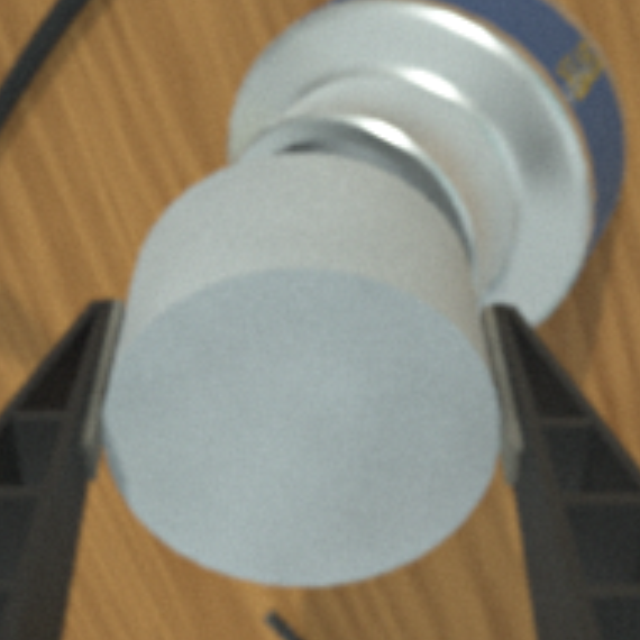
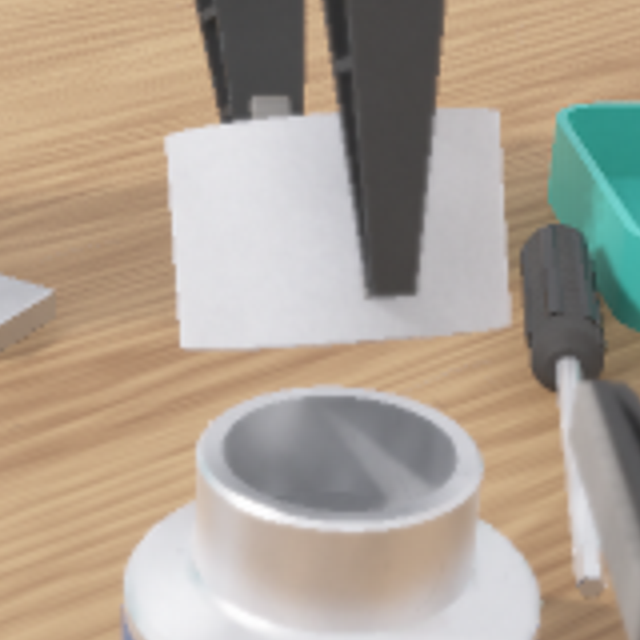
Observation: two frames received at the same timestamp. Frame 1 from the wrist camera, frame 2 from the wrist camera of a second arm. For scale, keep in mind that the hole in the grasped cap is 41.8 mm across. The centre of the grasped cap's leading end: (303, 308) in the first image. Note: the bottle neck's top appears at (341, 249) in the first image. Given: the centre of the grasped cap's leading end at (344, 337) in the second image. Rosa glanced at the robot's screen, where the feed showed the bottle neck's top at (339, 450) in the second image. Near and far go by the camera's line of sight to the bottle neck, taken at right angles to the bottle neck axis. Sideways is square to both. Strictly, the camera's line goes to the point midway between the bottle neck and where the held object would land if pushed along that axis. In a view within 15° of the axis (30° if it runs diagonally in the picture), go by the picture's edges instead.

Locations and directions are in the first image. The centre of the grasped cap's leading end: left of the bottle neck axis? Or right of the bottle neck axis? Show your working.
Leading end at (303, 308), bottle neck at (341, 249)
Gap along the axis ≈ 16.7 mm
Pushed straight on, it lands at (353, 254)
Its miss has a component of 12.6 px right
Scale that way ≈ 7.09 px/mm
Offset = 12.6 / 7.09 = 1.8 mm
So: Right

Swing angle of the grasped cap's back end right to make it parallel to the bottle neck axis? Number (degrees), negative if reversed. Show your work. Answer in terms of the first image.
Leading end at (303, 308)
20 mm back along its center line: (301, 397)
If it were straight, that would be at (231, 384)
The difference has a component of 59.4 px right
At about 8.46 px/mm, that's 59.4 / 8.46 = 7.0 mm
Its back end leans asin(7.0 / 20) = 20° that way, so its leading end points left
So: -20

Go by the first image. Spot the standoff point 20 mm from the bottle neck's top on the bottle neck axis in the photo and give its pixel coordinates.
(279, 313)

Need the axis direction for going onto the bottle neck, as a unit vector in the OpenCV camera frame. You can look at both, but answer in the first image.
[0.41, -0.49, 0.77]

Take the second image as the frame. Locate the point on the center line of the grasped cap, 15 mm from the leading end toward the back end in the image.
(337, 227)

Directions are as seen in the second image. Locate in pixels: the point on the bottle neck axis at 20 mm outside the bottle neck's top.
(347, 321)

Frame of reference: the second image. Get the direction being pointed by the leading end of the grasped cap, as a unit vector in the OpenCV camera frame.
[0.07, 0.99, 0.11]

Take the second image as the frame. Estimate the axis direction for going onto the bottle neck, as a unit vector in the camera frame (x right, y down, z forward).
[-0.02, 0.86, 0.51]

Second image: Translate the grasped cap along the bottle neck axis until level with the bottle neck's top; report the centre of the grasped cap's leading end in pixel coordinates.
(338, 443)

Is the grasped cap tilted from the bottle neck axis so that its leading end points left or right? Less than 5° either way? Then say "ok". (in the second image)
Right

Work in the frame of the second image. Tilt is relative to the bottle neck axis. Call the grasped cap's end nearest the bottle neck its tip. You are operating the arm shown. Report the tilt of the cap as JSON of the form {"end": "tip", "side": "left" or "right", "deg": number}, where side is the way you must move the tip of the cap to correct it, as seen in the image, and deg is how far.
{"end": "tip", "side": "left", "deg": 7}
